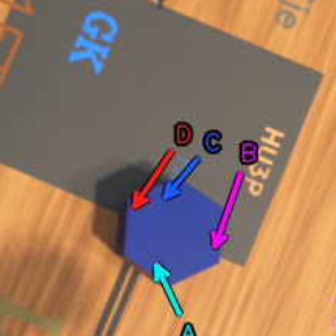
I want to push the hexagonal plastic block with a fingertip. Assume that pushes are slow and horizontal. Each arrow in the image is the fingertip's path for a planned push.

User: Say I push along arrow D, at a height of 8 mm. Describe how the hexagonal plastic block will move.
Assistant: It slides, and turns counterclockwise by about 30° (seen from above).
